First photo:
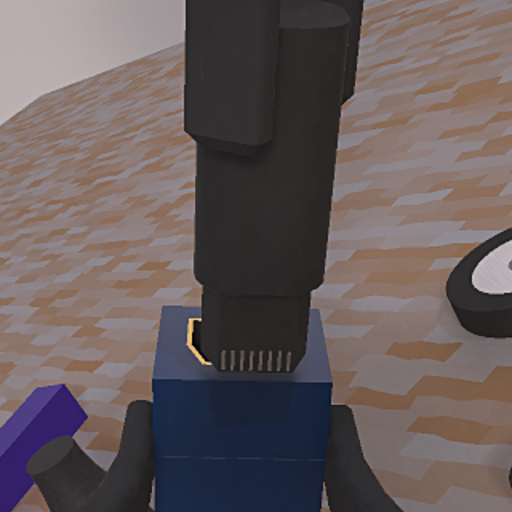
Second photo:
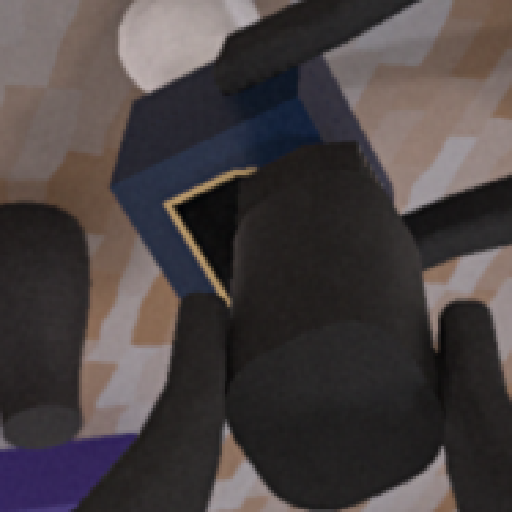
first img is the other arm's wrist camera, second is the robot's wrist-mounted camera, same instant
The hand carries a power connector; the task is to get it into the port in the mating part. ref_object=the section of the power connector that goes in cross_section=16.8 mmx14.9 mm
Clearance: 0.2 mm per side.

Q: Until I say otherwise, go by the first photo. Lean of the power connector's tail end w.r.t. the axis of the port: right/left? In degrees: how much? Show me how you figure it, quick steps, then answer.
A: Tip at (252, 349)
30 mm back along its center line: (263, 169)
If it were straight, that would be at (260, 167)
The difference has a component of 3.2 px right
At about 6.89 px/mm, that's 3.2 / 6.89 = 0.5 mm
Its tail end leans asin(0.5 / 30) = 1° that way, so its tip points left
Answer: 1° right

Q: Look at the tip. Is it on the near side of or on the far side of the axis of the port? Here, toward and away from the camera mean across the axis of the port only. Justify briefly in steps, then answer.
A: The first photo: tip at (252, 349), port at (241, 341)
The second photo: tip at (325, 204), port at (256, 234)
Let g be the gap along the axis, d the offset away from the first photo's camera, and s the offset to the right in the first photo
s ≈ 2.0 mm
In the first photo it looks -1.2 mm out along the axis: 0.89 g + 0.46 d = -1.2
In the second photo it looks 8.2 mm across the axis (right is positive): -0.86 d - 0.51 s = 8.2
Solving: g = 4.2 mm, d = -10.7 mm
Answer: Near side

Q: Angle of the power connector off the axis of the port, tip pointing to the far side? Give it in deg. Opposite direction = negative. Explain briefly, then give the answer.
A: Tip at (252, 349)
30 mm back along its center line: (263, 169)
If it were straight, that would be at (260, 167)
The difference has a component of 2.0 px to the near side
At about 2.13 px/mm, that's 2.0 / 2.13 = 0.9 mm
Its tail end leans asin(0.9 / 30) = 2° that way, so its tip points to the far side
Answer: 2

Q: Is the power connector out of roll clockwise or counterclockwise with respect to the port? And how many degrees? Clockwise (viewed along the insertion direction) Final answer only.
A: 1° counterclockwise
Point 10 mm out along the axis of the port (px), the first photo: (243, 288)
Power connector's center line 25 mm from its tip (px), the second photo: (329, 295)
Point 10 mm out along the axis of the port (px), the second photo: (253, 270)
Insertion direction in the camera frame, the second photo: [0.03, -0.49, 0.87]
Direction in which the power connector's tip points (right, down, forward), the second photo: [0.01, -0.47, 0.88]
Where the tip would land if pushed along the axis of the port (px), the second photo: (325, 190)
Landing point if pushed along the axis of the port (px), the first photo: (251, 372)
